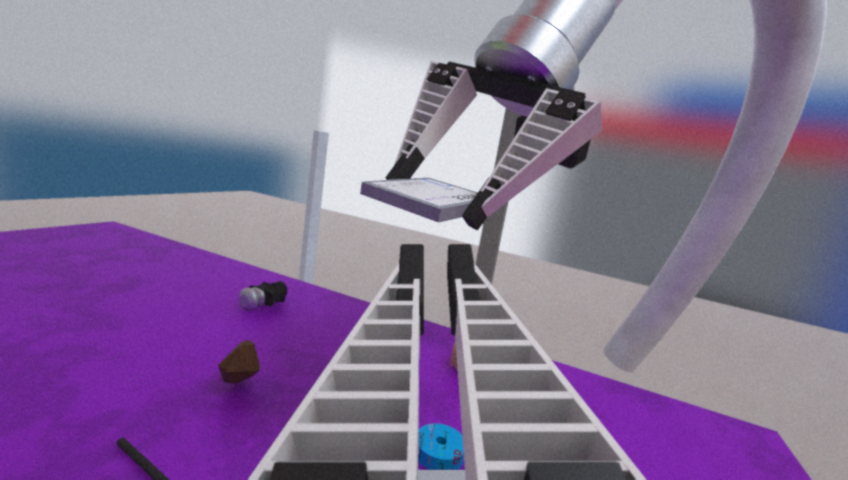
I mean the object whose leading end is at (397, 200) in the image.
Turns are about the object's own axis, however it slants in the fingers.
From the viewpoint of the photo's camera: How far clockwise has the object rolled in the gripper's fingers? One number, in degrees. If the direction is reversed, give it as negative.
-5.1
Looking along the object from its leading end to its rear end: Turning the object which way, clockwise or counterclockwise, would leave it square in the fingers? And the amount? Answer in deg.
5.1 deg clockwise
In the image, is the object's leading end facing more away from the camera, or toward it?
toward
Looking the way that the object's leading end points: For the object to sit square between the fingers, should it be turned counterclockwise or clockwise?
counterclockwise
